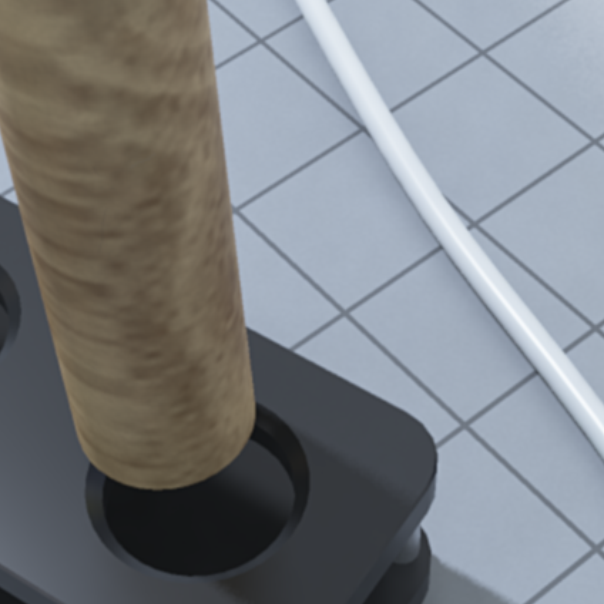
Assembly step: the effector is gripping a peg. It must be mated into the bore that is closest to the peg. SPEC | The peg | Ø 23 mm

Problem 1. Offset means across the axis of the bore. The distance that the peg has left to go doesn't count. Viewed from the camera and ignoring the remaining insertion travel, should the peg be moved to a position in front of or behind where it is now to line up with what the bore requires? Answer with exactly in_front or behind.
in_front

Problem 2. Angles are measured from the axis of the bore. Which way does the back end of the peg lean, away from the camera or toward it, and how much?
Away from the camera, 3 degrees.

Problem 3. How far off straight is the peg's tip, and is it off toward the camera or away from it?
3°, toward the camera

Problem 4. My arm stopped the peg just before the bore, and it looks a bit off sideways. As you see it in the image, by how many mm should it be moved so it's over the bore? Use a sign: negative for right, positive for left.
-2.7 mm

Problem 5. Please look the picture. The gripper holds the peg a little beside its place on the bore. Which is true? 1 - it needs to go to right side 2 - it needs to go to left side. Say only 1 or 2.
1
